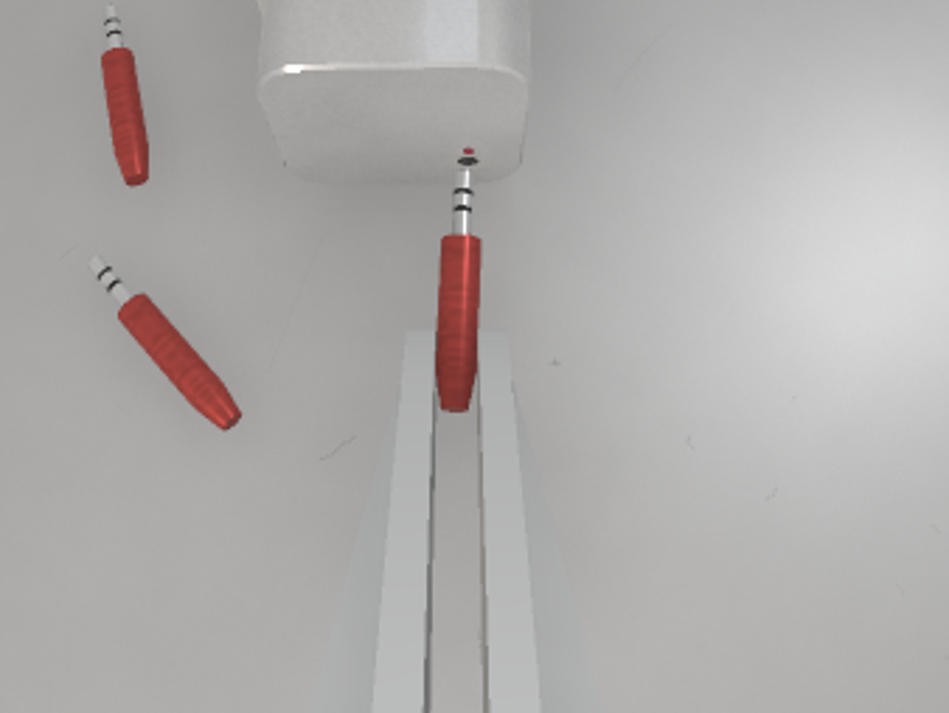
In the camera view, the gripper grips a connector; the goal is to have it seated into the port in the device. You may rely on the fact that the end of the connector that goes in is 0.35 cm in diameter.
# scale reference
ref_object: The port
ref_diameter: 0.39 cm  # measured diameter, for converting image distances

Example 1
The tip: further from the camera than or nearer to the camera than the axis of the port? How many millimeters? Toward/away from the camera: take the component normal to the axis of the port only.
further, 0.7 mm
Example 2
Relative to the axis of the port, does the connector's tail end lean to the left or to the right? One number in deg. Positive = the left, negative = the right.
2
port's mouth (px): (468, 161)
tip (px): (464, 170)
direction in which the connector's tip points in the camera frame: [0.04, -0.98, 0.21]
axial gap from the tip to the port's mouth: 1.7 mm
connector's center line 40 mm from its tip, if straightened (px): (464, 379)
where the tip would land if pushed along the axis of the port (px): (464, 162)
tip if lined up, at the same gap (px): (468, 169)
